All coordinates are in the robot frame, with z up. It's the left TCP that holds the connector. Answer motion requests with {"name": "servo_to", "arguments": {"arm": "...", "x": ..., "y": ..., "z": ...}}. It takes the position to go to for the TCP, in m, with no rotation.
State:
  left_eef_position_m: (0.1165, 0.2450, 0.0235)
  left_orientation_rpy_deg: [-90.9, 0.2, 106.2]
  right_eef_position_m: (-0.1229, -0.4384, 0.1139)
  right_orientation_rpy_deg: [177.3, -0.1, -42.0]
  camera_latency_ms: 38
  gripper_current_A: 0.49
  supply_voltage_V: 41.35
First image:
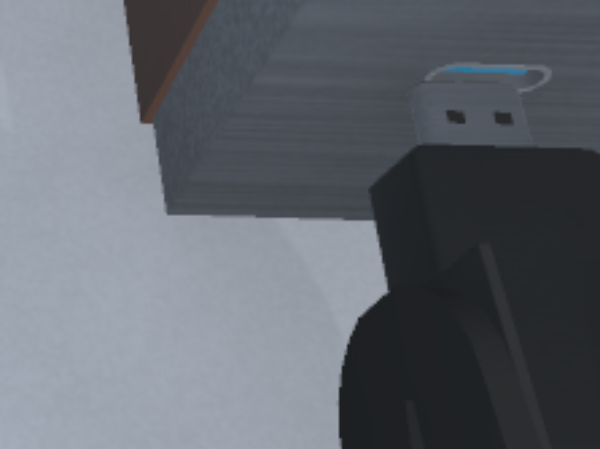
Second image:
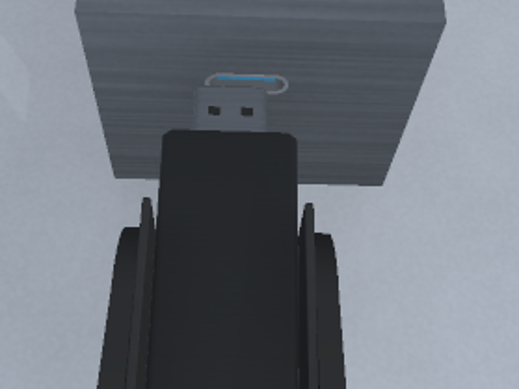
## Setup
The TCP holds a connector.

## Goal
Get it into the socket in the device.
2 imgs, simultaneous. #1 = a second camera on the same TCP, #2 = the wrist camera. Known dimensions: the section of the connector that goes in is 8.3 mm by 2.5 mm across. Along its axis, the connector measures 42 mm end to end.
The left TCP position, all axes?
(0.1165, 0.2450, 0.0235)
